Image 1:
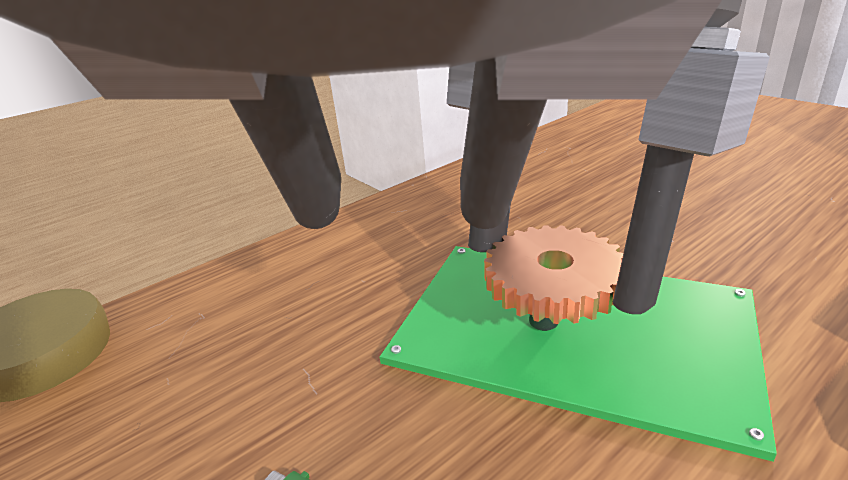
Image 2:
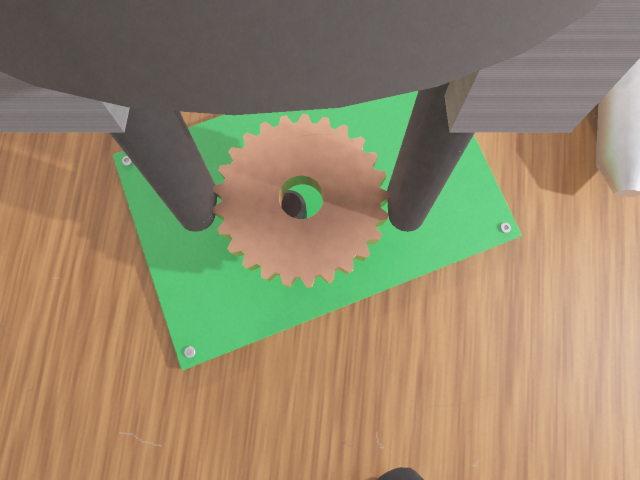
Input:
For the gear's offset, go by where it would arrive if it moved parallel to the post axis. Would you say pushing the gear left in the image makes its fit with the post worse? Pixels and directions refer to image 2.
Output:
No
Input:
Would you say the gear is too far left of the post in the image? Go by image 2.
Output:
No
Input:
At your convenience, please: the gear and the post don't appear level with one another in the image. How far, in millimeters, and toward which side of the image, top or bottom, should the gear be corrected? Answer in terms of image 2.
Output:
Toward the top, 2.1 mm
